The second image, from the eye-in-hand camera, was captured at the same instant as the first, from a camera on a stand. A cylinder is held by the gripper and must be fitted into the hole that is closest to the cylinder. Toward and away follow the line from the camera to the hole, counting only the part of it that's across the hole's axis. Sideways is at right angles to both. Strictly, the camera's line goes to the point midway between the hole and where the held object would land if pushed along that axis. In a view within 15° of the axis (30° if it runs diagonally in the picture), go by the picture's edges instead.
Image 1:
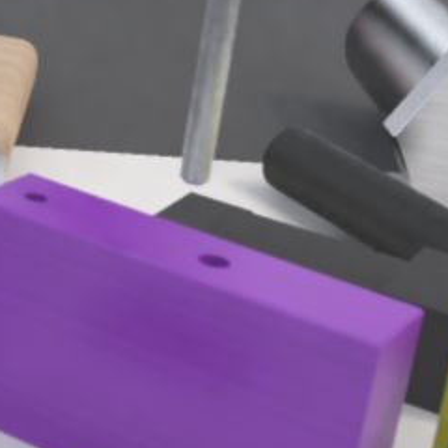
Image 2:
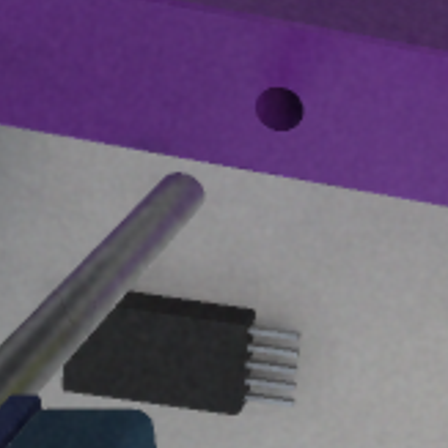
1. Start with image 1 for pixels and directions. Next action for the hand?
Shift the cylinder 4.6 mm right and 1.5 mm to the far side. Then slide it straight in.
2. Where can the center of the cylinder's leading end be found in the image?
[193, 181]
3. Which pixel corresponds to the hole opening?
[214, 261]
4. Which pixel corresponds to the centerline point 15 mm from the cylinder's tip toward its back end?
[211, 76]
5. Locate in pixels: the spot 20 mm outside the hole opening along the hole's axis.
[239, 124]
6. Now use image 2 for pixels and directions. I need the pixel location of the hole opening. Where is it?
[279, 109]
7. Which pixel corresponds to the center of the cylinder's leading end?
[184, 190]
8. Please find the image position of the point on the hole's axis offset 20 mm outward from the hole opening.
[186, 218]
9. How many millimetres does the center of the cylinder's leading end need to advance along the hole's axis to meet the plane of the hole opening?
11.3 mm
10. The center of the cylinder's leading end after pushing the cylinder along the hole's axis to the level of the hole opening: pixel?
[237, 131]
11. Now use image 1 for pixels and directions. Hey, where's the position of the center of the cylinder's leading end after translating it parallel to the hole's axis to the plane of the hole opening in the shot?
[179, 258]
